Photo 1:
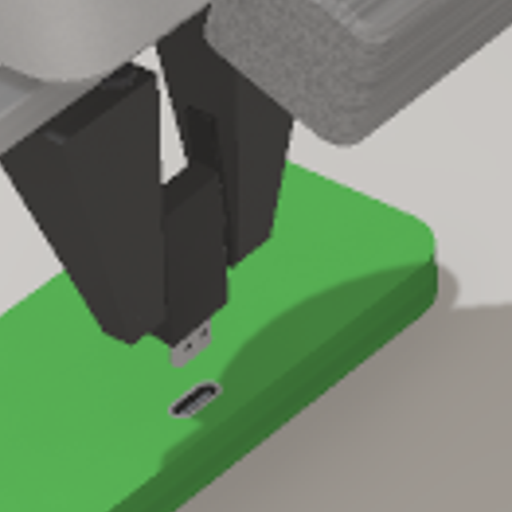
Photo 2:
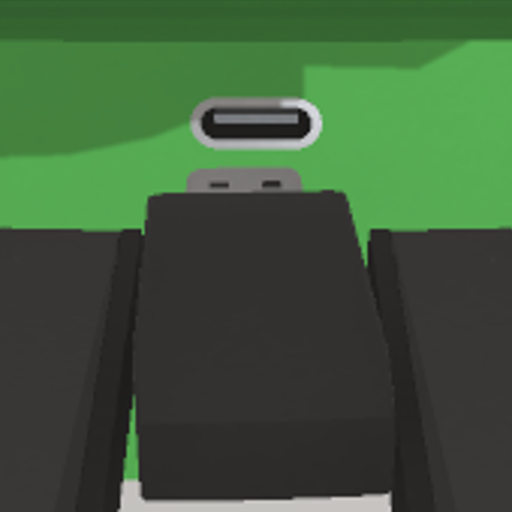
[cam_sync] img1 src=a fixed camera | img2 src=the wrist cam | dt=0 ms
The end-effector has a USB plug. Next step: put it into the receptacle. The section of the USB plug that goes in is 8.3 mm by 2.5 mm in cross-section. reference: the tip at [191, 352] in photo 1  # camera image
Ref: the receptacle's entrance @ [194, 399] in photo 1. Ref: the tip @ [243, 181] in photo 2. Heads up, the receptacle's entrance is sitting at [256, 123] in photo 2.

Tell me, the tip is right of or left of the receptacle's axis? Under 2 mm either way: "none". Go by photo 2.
none

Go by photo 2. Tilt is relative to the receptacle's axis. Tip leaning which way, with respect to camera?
Away from the camera.
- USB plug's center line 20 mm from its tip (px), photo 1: [183, 254]
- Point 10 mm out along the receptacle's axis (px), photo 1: [189, 347]
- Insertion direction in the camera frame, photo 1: [0.05, 0.72, 0.69]
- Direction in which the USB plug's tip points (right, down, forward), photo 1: [0.03, 0.63, 0.78]
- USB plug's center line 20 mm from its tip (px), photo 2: [255, 324]
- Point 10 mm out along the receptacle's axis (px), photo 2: [250, 187]
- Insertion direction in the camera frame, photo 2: [0.04, -0.37, 0.93]
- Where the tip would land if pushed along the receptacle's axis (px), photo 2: [248, 127]
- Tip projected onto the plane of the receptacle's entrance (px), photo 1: [195, 397]

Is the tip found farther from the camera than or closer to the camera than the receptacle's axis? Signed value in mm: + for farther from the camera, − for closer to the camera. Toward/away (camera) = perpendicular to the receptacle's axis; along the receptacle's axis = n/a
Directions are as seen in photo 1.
0.6
